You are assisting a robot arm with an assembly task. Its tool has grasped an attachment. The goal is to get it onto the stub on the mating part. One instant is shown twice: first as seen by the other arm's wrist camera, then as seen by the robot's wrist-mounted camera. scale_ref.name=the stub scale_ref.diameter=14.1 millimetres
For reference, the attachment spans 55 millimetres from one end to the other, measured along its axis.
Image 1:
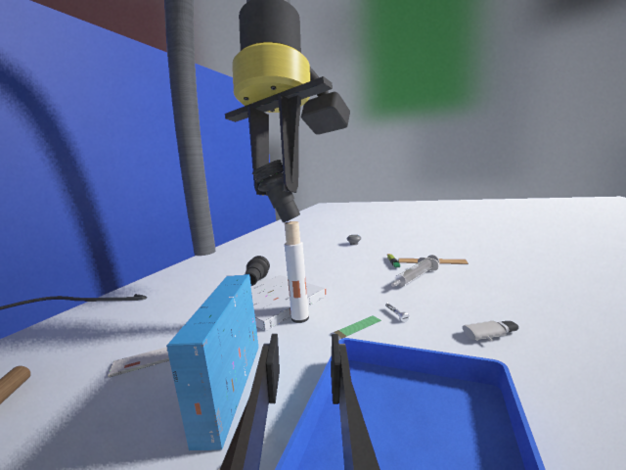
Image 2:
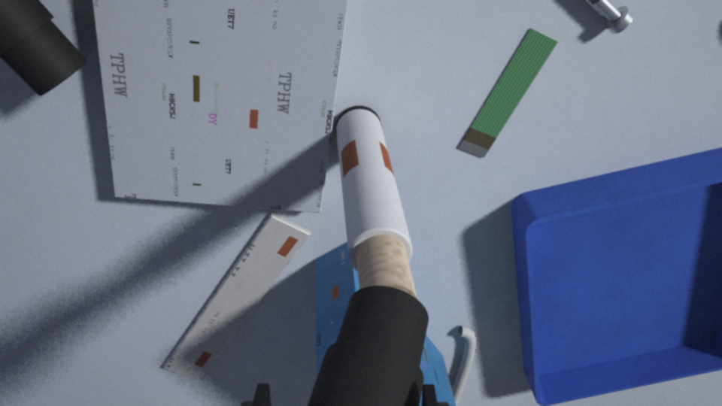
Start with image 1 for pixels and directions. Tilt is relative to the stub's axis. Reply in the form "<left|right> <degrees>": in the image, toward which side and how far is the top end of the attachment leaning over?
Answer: left 21
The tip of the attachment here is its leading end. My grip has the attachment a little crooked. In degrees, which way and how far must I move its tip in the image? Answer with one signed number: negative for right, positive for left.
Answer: 21°
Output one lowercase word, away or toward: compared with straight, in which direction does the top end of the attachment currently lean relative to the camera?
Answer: away
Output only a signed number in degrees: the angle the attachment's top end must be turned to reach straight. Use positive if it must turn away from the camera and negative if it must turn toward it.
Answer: -5
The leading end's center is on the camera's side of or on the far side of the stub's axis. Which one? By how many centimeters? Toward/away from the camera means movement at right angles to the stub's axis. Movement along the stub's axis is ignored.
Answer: 0.20 cm to the far side
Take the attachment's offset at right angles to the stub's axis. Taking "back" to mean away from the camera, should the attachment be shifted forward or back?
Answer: forward
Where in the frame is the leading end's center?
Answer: (291, 218)
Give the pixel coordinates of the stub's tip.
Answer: (291, 222)
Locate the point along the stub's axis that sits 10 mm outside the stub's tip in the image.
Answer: (290, 212)
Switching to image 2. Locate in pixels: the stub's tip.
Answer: (390, 306)
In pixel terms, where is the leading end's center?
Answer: (388, 311)
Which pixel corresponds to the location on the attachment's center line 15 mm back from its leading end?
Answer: (374, 365)
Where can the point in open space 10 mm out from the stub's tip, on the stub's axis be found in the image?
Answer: (395, 336)
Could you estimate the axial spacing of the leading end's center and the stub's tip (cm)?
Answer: 0.36
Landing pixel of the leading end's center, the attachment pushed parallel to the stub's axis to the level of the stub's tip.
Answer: (386, 300)
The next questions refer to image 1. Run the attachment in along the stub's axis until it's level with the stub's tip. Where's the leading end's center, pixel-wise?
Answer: (291, 222)
